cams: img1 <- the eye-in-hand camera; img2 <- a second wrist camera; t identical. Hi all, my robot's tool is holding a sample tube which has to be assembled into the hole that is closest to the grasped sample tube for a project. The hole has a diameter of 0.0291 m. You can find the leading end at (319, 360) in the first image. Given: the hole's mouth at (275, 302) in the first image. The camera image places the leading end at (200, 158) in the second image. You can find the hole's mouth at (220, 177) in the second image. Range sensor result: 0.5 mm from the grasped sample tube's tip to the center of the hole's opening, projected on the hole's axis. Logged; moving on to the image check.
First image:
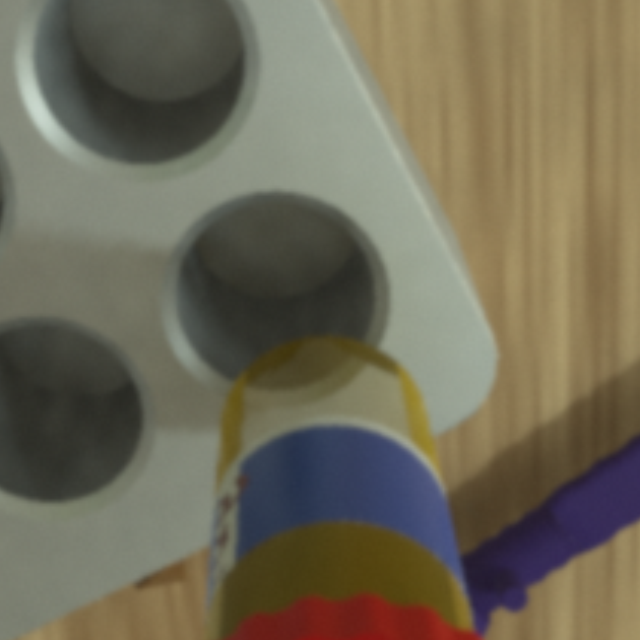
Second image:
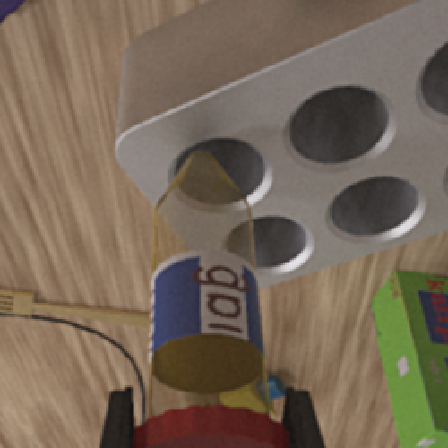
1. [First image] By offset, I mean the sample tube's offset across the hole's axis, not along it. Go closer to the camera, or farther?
Closer.
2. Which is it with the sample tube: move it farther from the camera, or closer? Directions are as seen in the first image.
Move it closer to the camera, 9 mm.
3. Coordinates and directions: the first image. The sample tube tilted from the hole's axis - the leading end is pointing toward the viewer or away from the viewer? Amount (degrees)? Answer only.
1.3 deg toward
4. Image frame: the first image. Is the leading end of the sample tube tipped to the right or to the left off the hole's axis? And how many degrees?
0.1 deg right
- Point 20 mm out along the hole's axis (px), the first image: (275, 353)
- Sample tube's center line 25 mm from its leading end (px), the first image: (324, 434)
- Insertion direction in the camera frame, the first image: [0.00, -0.39, 0.92]
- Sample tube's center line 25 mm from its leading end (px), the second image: (202, 217)
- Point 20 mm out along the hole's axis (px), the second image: (222, 224)
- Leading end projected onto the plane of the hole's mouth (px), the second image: (200, 157)
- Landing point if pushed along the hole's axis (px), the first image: (319, 358)
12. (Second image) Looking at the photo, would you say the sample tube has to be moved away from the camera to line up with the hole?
Yes
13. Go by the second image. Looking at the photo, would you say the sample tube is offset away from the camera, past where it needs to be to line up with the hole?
No
